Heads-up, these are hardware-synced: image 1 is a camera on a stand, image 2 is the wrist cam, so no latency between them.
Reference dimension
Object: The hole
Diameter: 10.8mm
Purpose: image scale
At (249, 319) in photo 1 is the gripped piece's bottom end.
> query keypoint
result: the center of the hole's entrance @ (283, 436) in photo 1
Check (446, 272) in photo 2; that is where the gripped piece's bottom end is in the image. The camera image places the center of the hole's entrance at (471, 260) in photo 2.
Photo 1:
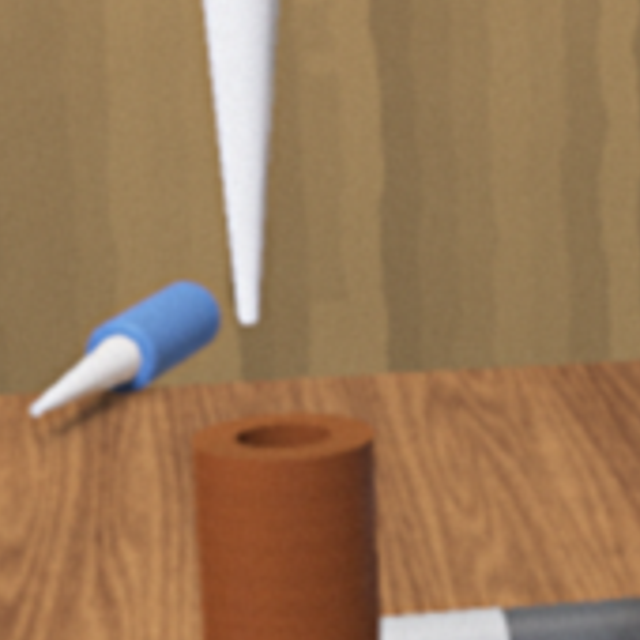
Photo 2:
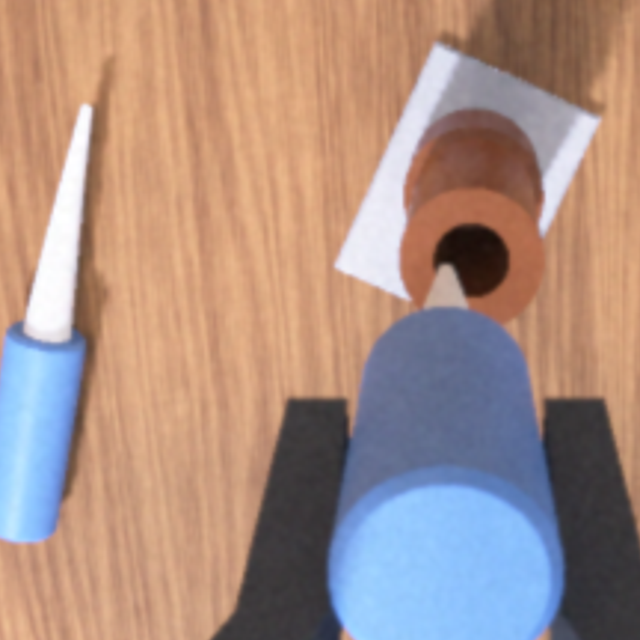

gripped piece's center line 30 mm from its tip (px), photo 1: (243, 51)
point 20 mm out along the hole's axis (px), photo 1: (274, 260)
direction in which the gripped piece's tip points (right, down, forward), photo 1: [0.00, 0.98, 0.22]
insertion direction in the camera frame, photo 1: [0.02, 0.98, 0.22]
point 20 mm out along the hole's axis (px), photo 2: (470, 298)
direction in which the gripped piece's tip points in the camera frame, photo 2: [0.00, -0.30, 0.95]
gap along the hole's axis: 13.1 mm
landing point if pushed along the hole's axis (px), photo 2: (448, 249)
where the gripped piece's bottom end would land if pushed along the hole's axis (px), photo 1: (254, 433)
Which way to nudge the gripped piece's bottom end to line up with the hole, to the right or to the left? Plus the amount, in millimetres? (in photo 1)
right, 3.1 mm
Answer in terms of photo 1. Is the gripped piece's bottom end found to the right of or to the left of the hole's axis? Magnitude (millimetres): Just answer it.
left, 3.1 mm
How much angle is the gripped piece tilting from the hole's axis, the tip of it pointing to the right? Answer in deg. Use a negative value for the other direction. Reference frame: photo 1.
-1.5
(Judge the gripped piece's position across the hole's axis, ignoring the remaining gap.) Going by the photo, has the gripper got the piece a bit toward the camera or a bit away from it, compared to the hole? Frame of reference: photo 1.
A bit away from the camera, 1.7 mm.
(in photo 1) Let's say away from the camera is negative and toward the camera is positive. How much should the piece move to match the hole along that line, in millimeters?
+1.7 mm
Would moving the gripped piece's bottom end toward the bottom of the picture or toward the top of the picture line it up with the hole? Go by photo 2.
down
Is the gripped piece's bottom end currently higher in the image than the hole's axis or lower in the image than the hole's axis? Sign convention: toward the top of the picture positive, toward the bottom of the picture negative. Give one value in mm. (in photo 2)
1.6
